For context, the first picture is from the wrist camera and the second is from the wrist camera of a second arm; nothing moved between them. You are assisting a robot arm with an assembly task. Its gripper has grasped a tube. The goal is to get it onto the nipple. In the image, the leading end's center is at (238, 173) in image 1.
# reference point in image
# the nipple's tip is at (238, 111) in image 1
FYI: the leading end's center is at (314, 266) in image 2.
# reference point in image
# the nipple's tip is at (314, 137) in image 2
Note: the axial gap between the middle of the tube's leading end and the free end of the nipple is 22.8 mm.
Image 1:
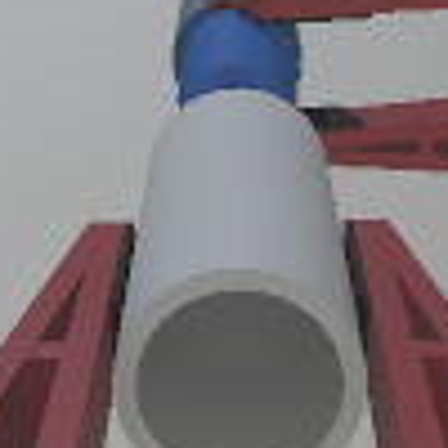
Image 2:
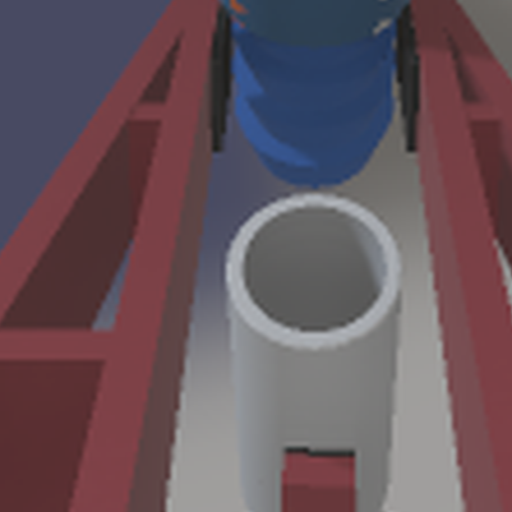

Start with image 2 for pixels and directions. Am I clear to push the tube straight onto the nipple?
Yes. It's lined up and straight, so slide it straight on.
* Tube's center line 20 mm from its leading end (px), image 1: (238, 244)
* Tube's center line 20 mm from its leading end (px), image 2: (314, 362)
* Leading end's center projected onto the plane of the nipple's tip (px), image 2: (314, 137)
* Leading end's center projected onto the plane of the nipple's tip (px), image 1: (238, 111)
